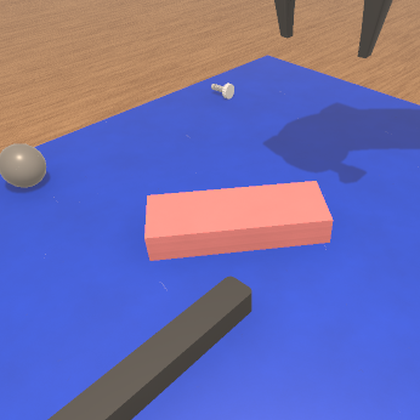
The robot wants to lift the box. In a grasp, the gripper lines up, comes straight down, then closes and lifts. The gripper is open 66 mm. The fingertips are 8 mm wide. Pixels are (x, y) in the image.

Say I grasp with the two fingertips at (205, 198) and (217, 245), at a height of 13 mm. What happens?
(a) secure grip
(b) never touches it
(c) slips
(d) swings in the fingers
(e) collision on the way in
a
